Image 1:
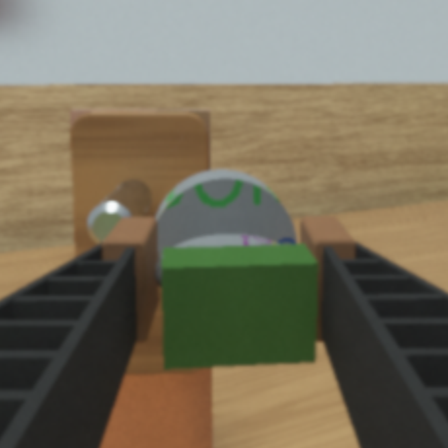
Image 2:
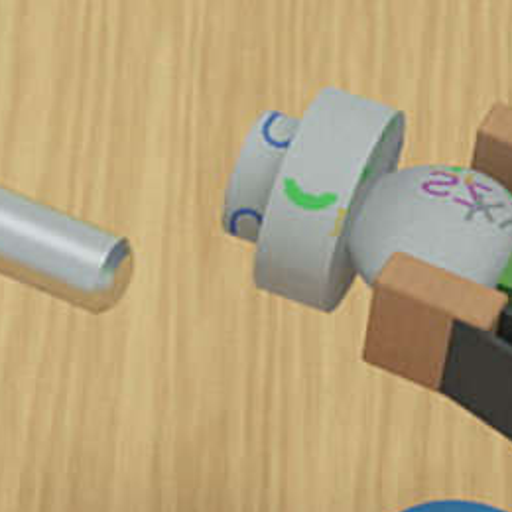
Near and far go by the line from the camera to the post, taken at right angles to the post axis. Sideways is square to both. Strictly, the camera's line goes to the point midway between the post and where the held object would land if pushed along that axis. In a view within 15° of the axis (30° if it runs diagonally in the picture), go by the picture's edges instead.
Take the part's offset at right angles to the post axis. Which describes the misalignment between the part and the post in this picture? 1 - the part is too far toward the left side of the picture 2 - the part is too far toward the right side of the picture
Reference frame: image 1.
2

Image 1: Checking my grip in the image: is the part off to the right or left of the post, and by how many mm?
Right, 28.9 mm

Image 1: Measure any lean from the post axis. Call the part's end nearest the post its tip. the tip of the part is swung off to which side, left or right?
left

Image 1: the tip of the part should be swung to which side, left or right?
right

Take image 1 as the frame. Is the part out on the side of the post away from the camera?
No

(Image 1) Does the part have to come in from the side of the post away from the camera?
No
